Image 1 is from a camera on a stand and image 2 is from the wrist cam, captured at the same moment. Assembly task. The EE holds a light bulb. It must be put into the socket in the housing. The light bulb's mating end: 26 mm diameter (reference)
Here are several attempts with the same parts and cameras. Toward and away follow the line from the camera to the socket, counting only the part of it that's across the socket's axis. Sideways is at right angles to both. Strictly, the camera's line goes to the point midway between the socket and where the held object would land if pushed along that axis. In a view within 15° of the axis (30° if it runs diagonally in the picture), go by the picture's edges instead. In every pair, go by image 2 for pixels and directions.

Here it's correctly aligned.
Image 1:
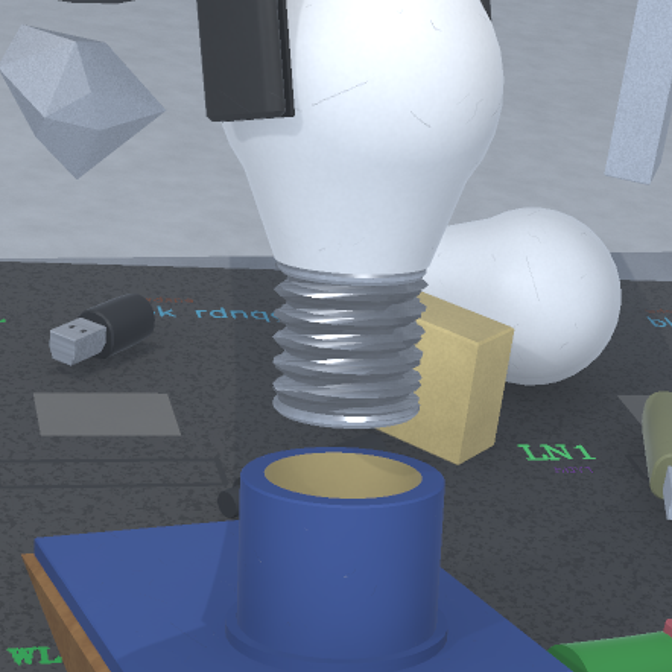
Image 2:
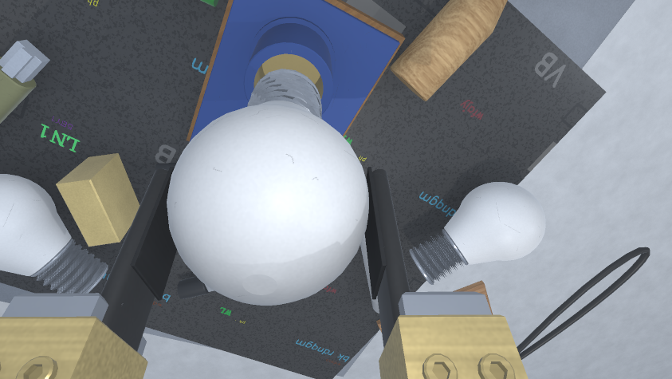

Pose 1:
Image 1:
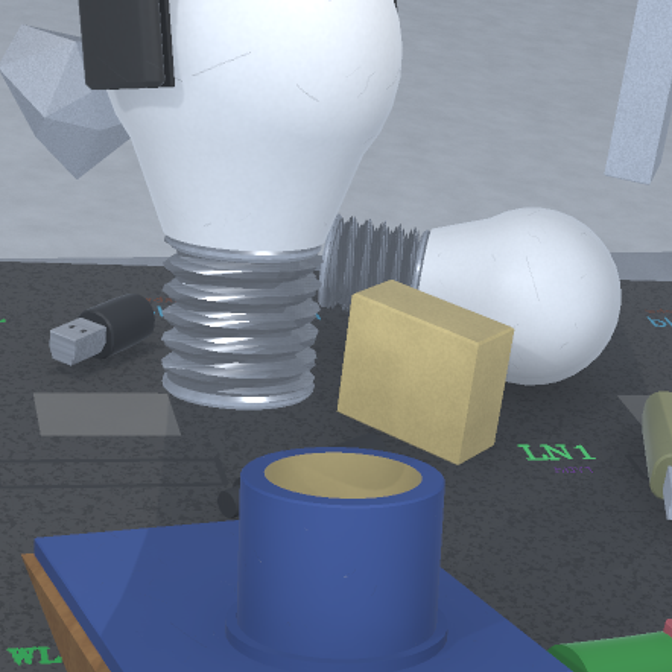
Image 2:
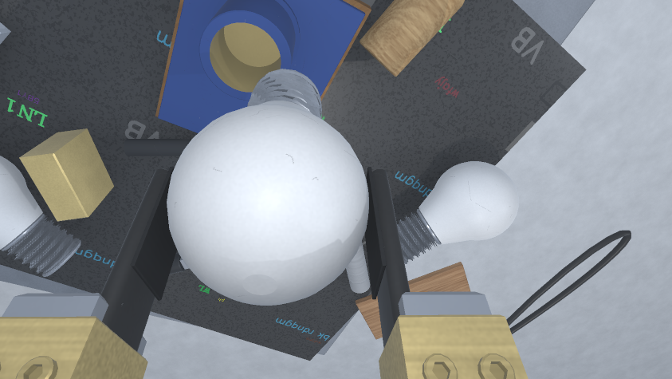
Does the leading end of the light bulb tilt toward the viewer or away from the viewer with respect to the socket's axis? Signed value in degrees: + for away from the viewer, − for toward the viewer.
2
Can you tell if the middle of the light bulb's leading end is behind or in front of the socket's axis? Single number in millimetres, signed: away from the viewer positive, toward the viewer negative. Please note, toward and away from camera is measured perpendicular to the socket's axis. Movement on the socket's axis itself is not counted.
3.2
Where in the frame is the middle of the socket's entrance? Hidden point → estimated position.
[245, 59]

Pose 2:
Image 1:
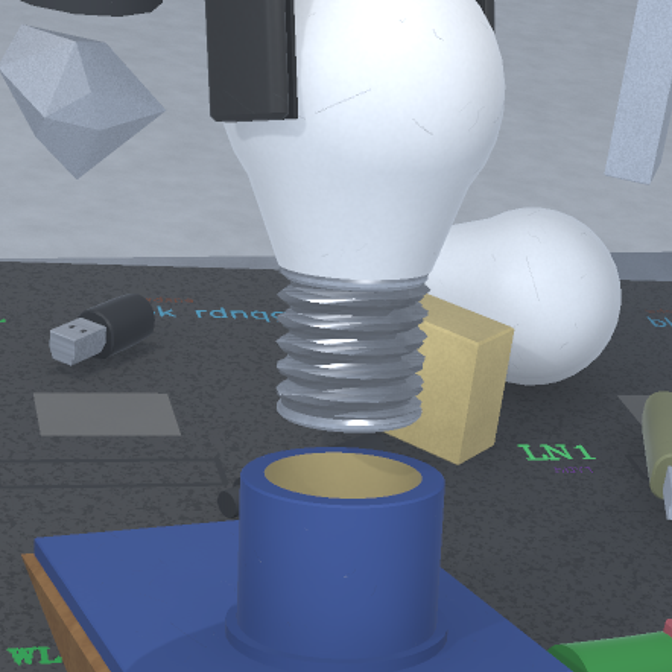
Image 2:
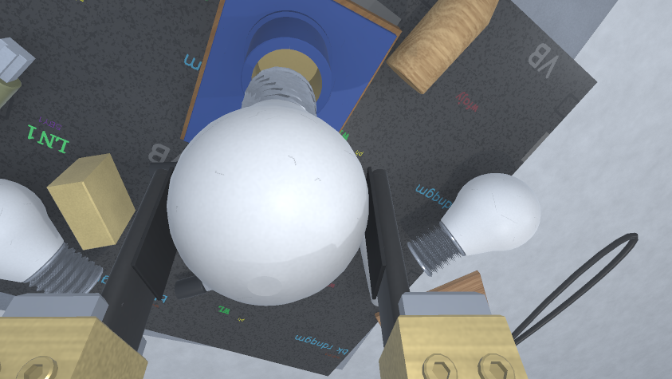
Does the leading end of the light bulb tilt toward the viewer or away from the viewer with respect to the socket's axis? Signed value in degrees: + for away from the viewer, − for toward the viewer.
0
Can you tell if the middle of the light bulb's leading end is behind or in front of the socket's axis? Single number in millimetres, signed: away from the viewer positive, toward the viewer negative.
1.5
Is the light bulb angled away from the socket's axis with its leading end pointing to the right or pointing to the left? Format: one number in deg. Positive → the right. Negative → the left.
0
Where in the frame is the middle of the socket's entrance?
[286, 84]

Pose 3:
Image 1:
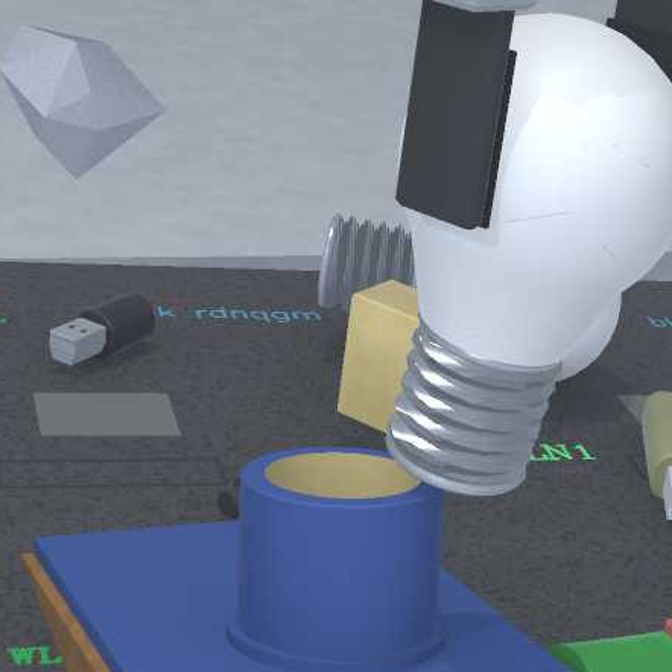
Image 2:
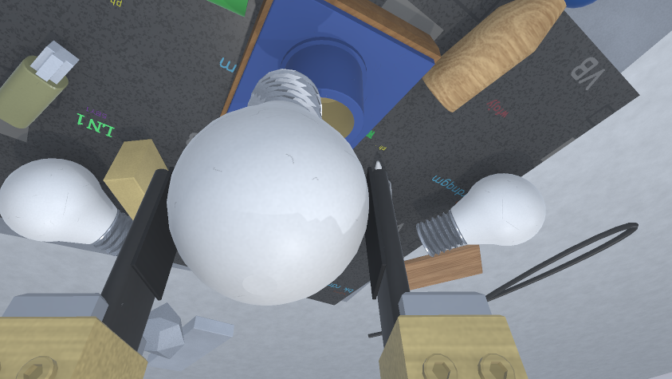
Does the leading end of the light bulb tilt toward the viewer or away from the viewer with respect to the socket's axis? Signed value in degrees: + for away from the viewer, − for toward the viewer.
18
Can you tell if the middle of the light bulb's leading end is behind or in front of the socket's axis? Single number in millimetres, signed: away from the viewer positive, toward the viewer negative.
-13.1
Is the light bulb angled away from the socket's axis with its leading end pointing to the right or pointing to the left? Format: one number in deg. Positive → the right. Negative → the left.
-1
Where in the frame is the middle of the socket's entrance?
[320, 122]

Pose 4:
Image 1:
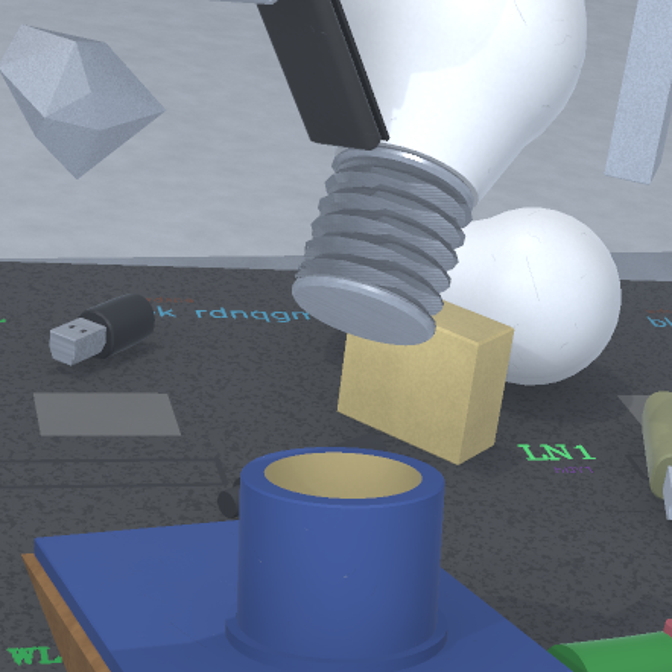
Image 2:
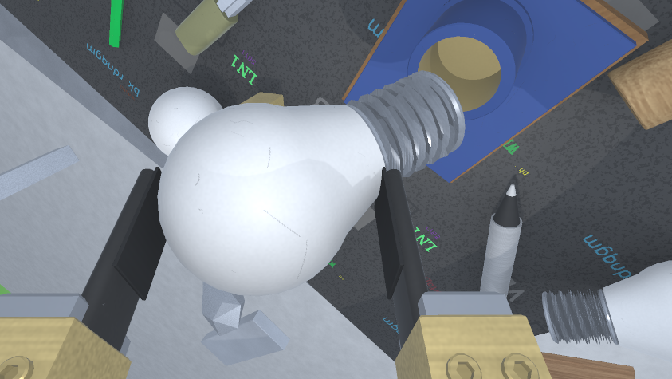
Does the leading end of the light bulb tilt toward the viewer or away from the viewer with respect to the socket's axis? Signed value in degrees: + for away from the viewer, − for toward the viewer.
-16
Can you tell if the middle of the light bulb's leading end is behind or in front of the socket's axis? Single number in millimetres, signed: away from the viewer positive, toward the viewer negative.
-2.4
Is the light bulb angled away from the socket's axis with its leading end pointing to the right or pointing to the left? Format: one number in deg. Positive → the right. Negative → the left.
29
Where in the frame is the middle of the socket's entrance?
[456, 76]
